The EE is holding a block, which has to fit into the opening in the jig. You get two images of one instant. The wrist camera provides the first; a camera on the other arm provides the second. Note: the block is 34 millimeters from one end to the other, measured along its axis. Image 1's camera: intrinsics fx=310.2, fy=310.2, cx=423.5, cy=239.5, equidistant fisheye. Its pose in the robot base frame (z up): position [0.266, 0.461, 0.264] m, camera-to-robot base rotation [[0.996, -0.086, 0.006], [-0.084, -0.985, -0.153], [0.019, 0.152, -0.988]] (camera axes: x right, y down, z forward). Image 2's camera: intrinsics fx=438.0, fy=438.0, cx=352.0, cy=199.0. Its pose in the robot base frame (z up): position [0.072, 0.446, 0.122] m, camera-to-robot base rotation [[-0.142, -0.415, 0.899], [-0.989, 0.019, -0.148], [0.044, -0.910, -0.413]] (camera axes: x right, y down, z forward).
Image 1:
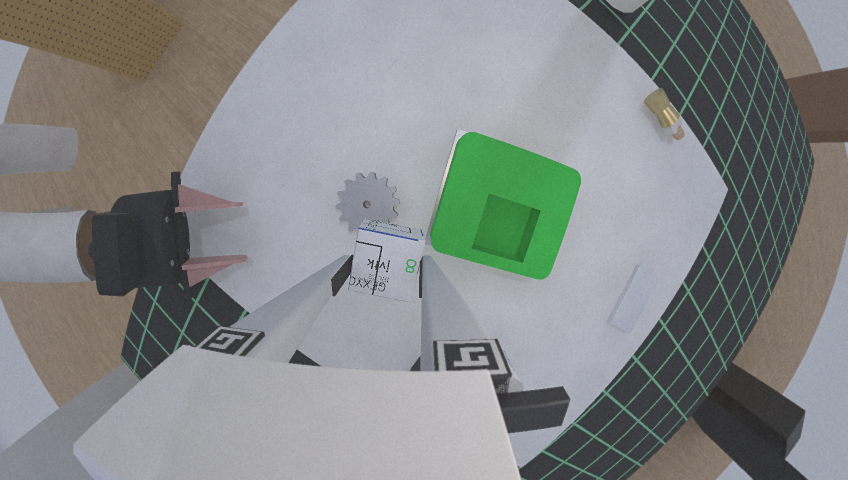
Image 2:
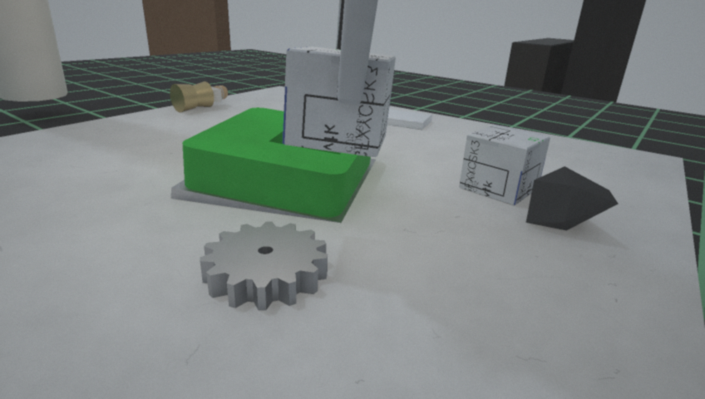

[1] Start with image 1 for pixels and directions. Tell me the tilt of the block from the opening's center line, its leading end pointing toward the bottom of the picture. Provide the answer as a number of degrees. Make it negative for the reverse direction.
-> 0
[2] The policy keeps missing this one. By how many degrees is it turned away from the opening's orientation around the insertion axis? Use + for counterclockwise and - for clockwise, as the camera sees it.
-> 3°
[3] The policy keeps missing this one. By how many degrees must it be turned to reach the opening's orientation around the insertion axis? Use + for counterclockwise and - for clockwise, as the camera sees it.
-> -3°
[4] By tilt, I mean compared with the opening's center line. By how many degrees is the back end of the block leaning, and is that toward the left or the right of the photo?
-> 4°, toward the right.
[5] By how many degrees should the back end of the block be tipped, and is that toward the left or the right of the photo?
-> 4°, toward the left.
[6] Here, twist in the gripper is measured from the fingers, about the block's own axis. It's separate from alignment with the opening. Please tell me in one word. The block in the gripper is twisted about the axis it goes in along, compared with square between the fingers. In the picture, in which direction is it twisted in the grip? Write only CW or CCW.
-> CW
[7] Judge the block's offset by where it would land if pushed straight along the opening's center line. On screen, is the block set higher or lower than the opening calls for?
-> lower
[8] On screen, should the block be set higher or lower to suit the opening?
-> higher
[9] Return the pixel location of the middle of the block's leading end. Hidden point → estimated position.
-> (387, 250)
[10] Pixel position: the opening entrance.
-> (506, 229)
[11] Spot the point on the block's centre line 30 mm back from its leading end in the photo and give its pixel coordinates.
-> (385, 264)
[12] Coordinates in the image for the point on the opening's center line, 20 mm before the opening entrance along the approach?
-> (514, 234)
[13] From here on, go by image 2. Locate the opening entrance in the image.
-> (314, 137)
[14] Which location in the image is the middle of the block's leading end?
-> (338, 140)
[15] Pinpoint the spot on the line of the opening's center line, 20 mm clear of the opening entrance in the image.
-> (317, 105)
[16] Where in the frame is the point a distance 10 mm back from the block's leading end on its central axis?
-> (340, 116)
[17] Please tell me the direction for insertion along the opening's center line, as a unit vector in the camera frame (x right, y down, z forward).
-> [-0.11, 0.90, 0.42]
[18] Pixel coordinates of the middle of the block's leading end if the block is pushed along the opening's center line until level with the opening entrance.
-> (332, 198)
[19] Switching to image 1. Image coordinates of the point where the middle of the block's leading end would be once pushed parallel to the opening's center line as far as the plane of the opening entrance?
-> (392, 241)
